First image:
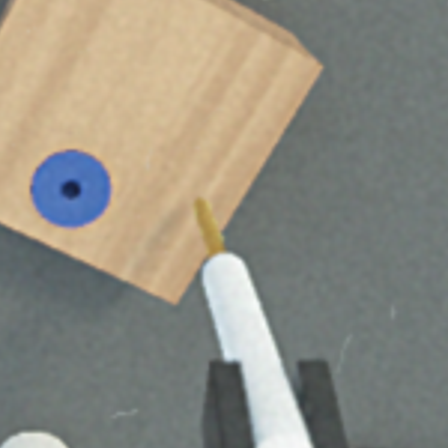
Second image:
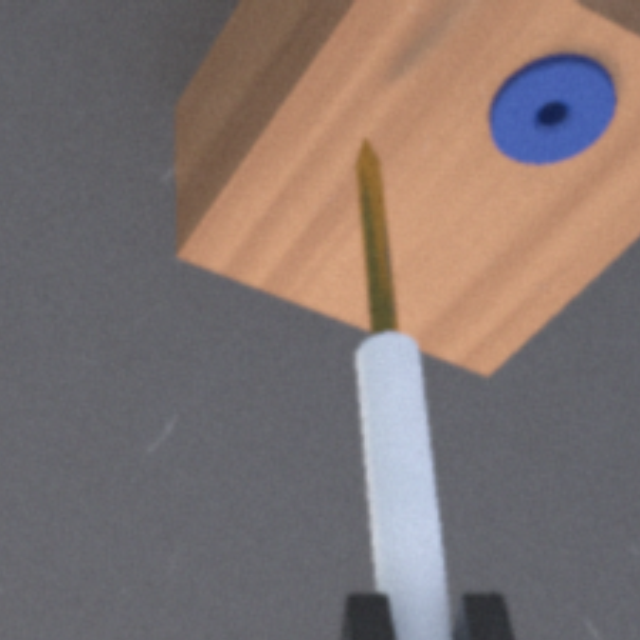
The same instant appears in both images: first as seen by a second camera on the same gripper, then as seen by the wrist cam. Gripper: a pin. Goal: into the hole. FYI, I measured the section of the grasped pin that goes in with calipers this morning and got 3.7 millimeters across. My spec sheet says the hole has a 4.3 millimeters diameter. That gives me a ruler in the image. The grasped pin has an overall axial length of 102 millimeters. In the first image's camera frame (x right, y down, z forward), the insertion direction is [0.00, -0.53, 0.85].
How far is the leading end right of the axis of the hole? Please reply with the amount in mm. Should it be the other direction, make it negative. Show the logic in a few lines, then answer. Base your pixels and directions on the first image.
Leading end at [198, 197], hole at [71, 191]
Gap along the axis ≈ 4.0 mm
Pushed straight in, it lands at [195, 191]
Its miss has a component of 122.9 px right
Scale that way ≈ 4.55 px/mm
Offset = 122.9 / 4.55 = 27.0 mm
Final answer: 27.0
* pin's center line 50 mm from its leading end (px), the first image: [231, 297]
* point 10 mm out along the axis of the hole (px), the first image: [71, 207]
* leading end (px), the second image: [365, 138]
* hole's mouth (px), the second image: [553, 117]
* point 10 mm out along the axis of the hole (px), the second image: [563, 165]
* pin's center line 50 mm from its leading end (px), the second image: [393, 412]
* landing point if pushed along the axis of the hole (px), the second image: [363, 119]
